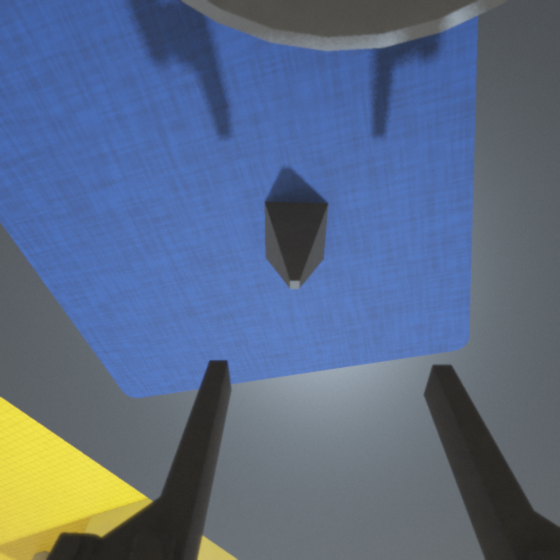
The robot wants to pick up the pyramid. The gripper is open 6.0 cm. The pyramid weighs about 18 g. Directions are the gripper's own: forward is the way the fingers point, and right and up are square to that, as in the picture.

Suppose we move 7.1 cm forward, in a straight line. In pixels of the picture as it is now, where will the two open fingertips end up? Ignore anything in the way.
(253, 263) and (381, 264)

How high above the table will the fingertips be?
2.3 cm

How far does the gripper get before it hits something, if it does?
All the way

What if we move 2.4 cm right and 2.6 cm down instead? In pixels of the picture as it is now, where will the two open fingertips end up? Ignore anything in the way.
(306, 430) and (484, 436)

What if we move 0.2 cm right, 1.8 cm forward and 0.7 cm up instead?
(242, 321) and (421, 324)
